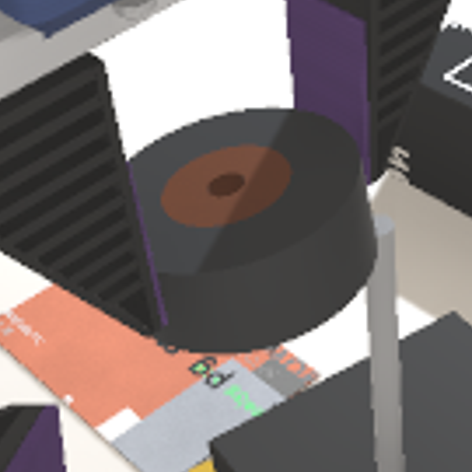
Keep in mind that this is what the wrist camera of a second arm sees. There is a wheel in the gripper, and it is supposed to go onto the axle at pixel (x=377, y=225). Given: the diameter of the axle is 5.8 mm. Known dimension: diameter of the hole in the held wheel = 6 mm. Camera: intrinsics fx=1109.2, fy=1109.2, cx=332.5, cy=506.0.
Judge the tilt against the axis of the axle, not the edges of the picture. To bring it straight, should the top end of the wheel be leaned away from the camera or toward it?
Lean it 3.2 degrees toward the camera.
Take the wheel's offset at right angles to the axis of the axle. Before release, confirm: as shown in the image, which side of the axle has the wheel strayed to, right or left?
Left
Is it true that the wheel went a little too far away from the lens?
No
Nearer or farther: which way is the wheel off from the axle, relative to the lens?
Nearer
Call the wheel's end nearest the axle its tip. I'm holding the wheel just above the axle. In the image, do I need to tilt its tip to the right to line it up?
No
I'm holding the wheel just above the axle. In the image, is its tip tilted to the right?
Yes
